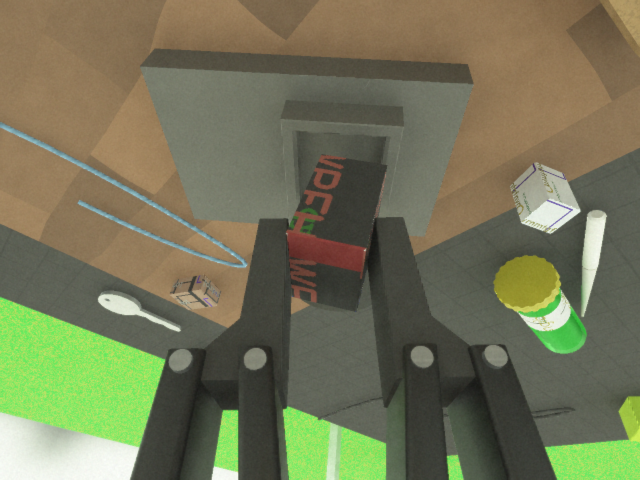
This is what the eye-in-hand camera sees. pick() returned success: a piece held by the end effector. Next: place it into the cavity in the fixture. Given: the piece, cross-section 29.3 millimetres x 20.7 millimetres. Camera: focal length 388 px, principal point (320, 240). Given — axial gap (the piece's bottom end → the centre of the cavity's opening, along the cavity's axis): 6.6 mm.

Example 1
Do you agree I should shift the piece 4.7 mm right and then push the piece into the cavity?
No. That move goes the wrong way. Tilt the piece's back end 9° right and 2° to the far side, pivoting on its leading end. Shift the piece 4.7 mm left. Then push it straight in.
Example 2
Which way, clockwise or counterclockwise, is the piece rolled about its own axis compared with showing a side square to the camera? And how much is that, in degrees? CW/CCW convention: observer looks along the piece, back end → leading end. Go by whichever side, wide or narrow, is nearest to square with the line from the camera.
10° counterclockwise
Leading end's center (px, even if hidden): (351, 194)
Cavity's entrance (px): (338, 181)
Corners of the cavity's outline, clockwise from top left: (295, 133), (386, 139), (373, 220), (300, 214)
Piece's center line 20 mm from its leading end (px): (337, 236)
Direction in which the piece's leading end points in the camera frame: [0.26, -0.71, 0.65]
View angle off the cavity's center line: 41°
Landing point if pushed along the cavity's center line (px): (352, 181)
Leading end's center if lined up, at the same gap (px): (337, 194)
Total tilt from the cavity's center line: 10°
